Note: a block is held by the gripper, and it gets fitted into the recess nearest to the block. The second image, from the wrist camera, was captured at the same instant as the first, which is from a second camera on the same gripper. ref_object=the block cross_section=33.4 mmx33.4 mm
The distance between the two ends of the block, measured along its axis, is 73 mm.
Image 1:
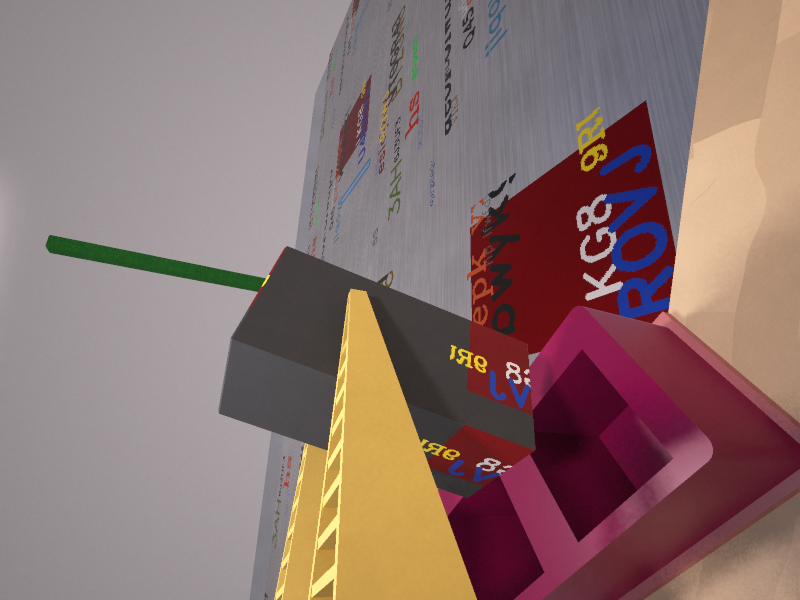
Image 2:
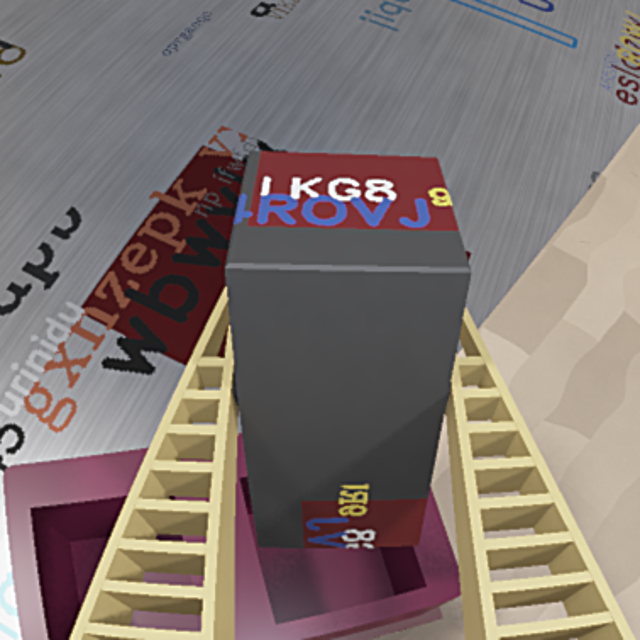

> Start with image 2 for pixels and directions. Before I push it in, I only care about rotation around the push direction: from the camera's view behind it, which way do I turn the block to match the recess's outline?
Counterclockwise

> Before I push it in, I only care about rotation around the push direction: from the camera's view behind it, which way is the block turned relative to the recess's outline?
Clockwise

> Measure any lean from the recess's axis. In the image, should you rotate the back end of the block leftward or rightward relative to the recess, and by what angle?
Rightward, 6°

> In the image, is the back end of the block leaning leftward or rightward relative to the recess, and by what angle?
Leftward, 6°

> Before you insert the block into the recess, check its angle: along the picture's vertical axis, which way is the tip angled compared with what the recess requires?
Down

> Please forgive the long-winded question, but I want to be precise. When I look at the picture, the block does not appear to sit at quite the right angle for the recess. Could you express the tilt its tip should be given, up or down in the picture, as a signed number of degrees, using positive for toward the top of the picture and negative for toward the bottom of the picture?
+18°

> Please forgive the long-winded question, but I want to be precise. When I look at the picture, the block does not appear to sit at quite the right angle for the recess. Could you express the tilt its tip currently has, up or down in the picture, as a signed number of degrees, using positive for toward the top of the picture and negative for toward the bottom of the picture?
-18°

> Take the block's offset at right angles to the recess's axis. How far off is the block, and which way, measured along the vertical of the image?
5 mm toward the top

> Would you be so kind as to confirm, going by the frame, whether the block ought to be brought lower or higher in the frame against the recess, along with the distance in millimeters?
Lower, 5 mm

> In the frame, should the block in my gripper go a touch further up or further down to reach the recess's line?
down

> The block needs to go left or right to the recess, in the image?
Right
